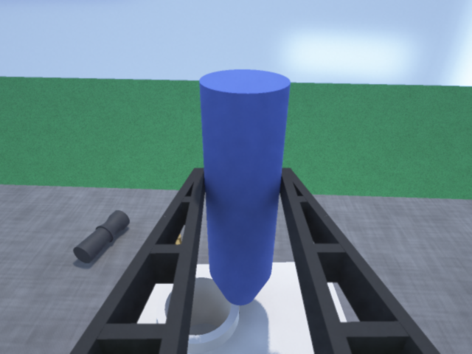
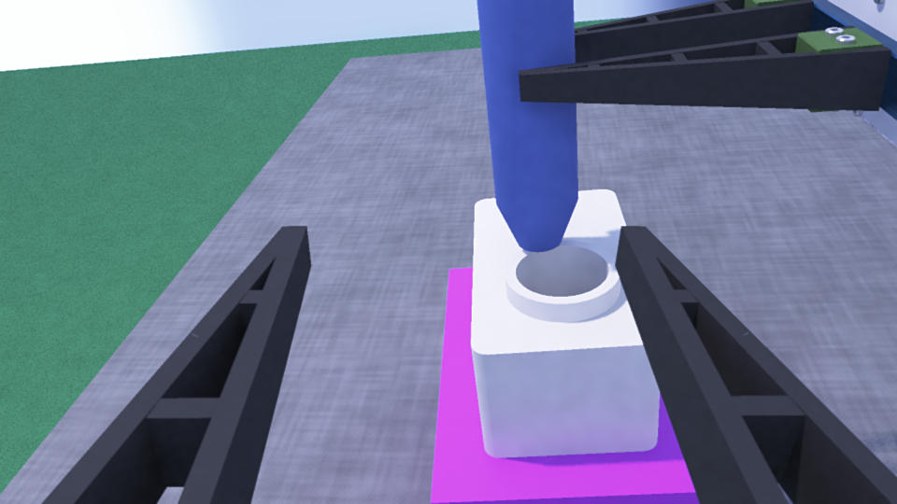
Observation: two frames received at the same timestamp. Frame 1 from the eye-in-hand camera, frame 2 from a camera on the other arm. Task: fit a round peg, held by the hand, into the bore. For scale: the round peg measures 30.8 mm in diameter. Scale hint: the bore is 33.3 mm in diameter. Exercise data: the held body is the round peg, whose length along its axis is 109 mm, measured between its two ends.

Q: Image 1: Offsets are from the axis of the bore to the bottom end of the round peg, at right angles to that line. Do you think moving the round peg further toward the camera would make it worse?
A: No
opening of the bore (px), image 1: (198, 303)
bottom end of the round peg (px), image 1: (239, 291)
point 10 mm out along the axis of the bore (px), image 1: (197, 290)
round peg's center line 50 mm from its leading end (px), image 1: (241, 216)
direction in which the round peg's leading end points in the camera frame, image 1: [-0.01, 0.85, 0.53]
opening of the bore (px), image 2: (561, 269)
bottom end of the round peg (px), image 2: (539, 240)
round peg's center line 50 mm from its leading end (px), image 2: (532, 119)
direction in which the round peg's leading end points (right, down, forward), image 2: [0.12, 0.85, 0.52]
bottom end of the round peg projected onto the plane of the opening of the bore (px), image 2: (539, 240)
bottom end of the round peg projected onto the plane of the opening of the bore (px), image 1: (239, 291)
